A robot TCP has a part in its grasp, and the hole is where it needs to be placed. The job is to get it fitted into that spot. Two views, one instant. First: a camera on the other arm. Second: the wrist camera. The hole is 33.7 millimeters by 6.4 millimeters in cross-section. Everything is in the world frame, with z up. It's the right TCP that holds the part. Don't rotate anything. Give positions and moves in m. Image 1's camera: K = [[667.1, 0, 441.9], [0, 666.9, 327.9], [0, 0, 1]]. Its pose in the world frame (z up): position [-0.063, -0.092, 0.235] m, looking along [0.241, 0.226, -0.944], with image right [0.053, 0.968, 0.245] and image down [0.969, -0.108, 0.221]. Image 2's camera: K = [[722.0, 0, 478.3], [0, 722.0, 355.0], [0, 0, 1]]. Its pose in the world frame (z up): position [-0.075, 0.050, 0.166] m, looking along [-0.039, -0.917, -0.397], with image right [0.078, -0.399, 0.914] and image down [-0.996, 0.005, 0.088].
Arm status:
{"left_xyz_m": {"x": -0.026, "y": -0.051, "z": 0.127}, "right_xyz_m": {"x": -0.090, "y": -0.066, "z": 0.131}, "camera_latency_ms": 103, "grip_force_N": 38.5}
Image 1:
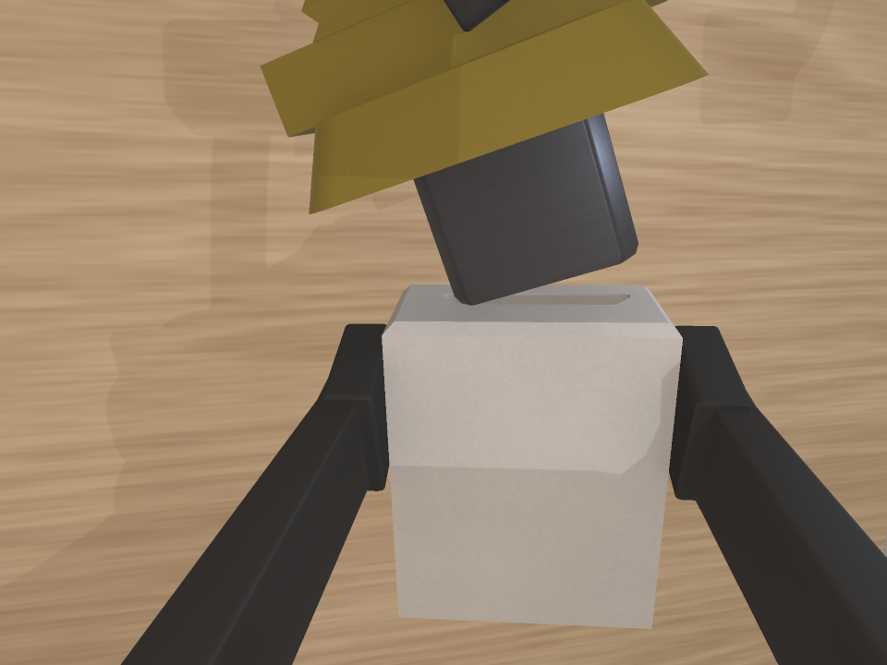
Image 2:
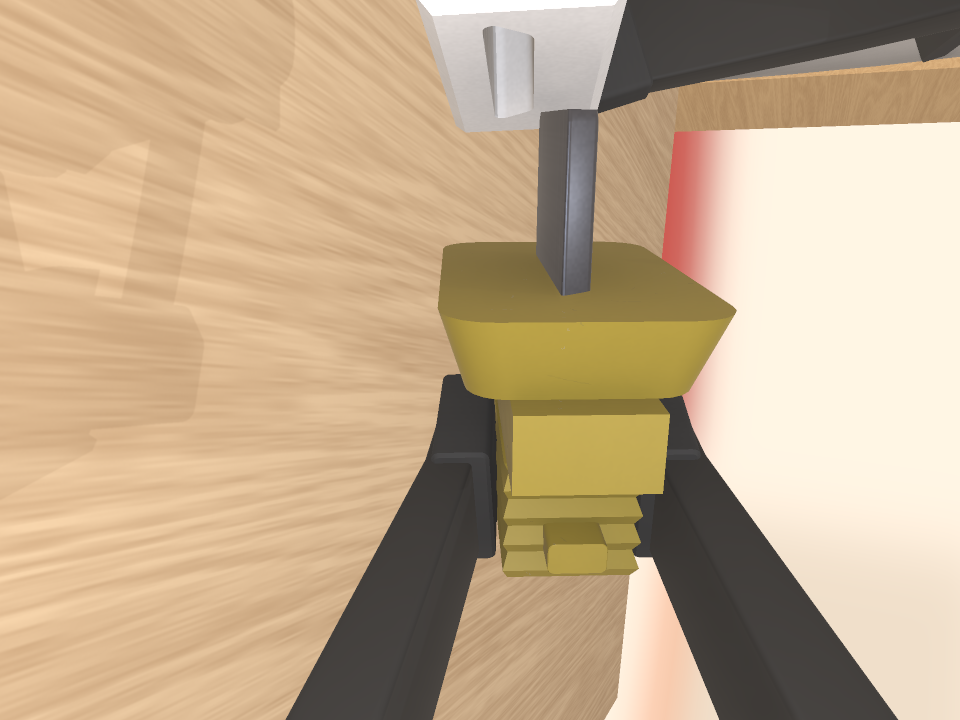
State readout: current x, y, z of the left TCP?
{"x": -0.026, "y": -0.051, "z": 0.127}
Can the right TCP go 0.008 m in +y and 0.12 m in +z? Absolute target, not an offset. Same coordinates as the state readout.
{"x": -0.090, "y": -0.058, "z": 0.251}
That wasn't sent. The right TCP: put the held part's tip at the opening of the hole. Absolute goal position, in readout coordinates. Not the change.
{"x": -0.086, "y": -0.064, "z": 0.123}
